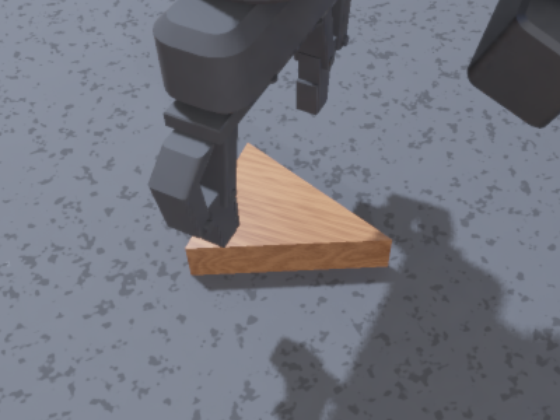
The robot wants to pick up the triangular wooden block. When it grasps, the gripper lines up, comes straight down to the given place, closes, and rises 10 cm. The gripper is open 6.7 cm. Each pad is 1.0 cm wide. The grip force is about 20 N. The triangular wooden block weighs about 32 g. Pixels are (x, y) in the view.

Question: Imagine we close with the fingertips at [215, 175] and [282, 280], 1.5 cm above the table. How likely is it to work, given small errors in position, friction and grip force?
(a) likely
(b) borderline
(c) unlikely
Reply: b
